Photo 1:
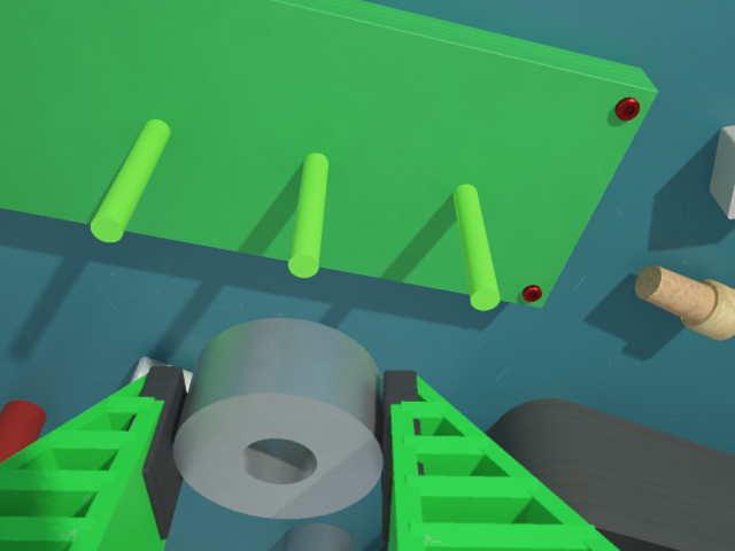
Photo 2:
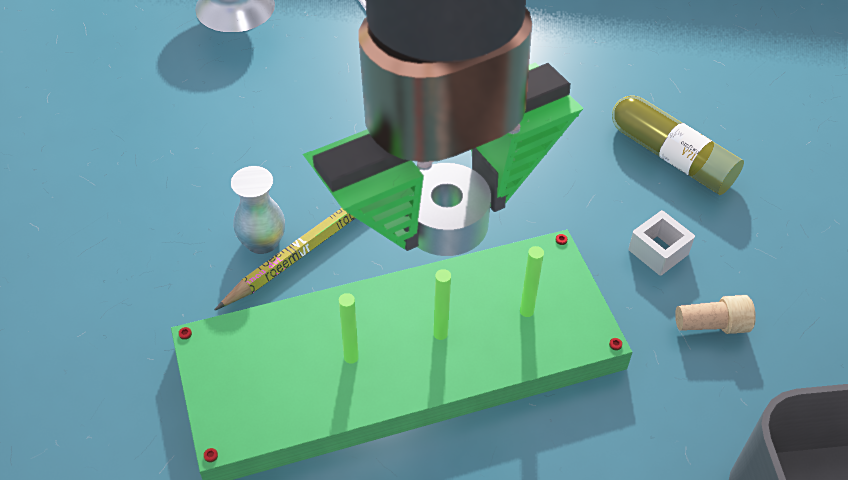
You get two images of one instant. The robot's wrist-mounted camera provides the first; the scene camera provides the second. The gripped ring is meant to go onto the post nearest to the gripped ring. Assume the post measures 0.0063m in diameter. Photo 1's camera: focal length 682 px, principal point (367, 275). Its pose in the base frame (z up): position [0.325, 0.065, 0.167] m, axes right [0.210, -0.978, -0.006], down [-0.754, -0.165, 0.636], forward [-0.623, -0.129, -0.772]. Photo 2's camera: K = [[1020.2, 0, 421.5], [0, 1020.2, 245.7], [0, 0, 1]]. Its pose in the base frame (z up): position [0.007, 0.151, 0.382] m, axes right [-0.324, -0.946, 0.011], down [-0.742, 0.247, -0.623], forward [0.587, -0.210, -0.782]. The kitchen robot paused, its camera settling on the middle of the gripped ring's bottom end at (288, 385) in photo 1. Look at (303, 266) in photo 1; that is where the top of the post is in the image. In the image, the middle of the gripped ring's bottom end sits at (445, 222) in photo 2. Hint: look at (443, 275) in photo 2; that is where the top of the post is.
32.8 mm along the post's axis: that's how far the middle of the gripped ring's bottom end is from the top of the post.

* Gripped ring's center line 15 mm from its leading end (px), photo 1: (279, 459)
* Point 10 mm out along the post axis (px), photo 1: (299, 297)
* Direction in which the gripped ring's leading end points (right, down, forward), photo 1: [0.01, -0.64, 0.77]
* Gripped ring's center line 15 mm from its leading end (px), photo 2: (446, 196)
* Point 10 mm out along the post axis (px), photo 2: (444, 260)
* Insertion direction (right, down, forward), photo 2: [-0.01, 0.62, 0.78]
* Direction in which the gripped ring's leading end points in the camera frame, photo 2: [-0.01, 0.62, 0.78]
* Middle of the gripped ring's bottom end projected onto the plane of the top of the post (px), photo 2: (443, 275)
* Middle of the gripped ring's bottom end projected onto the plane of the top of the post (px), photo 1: (303, 265)
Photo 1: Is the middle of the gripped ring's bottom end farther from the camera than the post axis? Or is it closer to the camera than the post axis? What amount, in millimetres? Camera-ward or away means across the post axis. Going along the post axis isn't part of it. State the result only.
0 mm
